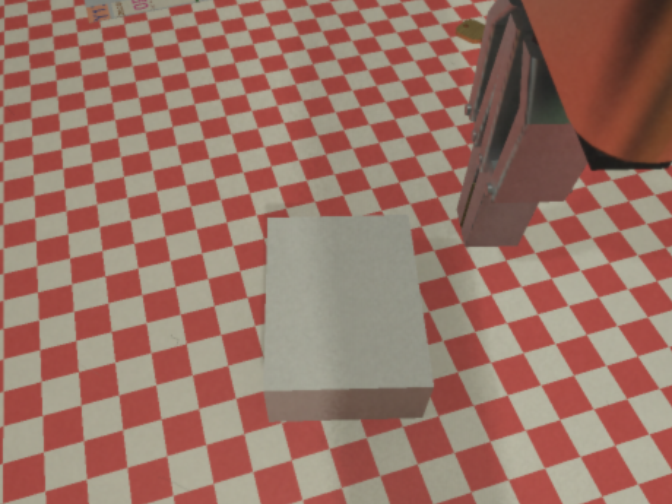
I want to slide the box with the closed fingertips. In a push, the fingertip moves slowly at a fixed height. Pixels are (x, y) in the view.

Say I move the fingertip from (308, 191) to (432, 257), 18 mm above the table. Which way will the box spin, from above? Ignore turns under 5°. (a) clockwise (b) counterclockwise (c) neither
a
